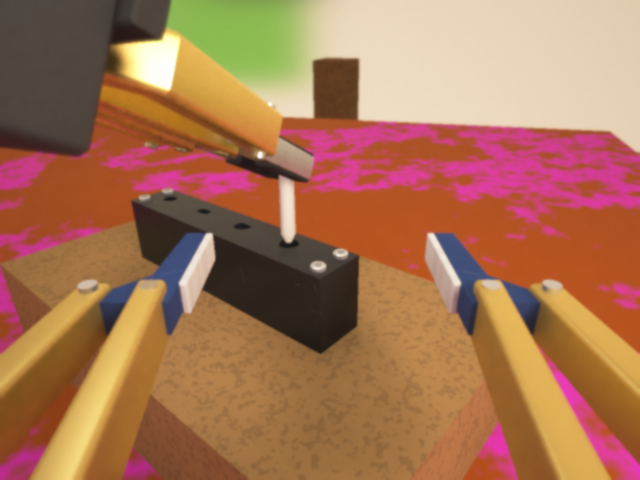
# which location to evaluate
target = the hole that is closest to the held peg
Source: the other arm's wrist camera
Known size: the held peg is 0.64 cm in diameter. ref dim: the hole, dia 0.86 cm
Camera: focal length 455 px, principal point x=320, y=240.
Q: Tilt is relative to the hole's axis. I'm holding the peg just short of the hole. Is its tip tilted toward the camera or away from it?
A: Toward the camera.
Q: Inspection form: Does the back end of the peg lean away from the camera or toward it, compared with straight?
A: The back end leans 21° away from the camera.
